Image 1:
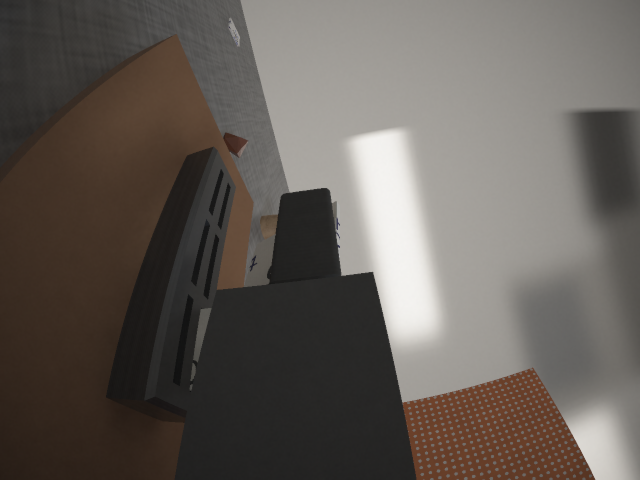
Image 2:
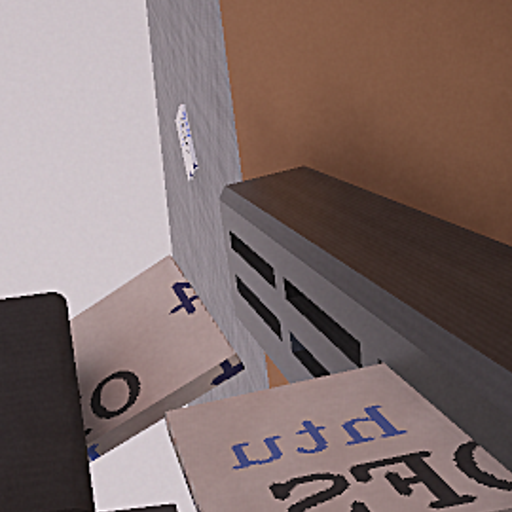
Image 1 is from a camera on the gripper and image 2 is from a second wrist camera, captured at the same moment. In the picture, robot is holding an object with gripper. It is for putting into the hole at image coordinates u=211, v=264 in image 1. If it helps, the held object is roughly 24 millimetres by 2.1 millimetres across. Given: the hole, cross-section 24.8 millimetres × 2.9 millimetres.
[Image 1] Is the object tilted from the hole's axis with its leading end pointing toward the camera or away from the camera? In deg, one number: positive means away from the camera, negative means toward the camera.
16
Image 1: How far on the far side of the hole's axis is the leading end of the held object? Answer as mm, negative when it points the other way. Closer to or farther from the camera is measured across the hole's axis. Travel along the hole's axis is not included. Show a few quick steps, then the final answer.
Image 1: leading end at (251, 270), hole at (211, 264)
Image 2: leading end at (203, 304), hole at (317, 317)
Let g be the gap along the axis, d the offset away from image 1's camera, and s the offset downward in image 1
s ≈ 4.2 mm
In image 1 it looks 11.8 mm out along the axis: 0.89 g + 0.45 d - 0.01 s = 11.8
In image 2 it looks -4.0 mm across the axis (down is positive): -0.94 d - 0.34 s = -4.0
Solving: g = 11.9 mm, d = 2.7 mm
So: 2.7
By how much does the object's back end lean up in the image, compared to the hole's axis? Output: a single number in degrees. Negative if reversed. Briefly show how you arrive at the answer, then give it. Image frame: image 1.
Leading end at (251, 270)
30 mm back along its center line: (332, 229)
If it were straight, that would be at (345, 252)
The difference has a component of 24.9 px up in the image
At about 3.51 px/mm, that's 24.9 / 3.51 = 7.1 mm
Its back end leans asin(7.1 / 30) = 14° that way, so its leading end points down in the image
So: 14
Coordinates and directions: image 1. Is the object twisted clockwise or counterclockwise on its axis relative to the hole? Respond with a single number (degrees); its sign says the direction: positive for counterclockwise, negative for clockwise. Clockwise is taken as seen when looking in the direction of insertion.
-11
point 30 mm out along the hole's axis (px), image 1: (302, 246)
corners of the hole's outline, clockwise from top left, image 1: (215, 233), (219, 238), (208, 300), (203, 294)
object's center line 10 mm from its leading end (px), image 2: (123, 356)
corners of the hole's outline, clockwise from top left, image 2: (283, 276), (360, 342), (362, 371), (285, 299)
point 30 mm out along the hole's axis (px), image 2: (47, 380)
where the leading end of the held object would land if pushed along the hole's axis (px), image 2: (317, 278)
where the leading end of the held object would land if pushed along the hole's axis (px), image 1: (217, 276)
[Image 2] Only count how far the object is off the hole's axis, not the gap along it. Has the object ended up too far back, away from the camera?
No
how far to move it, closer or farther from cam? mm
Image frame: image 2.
farther, 2.9 mm
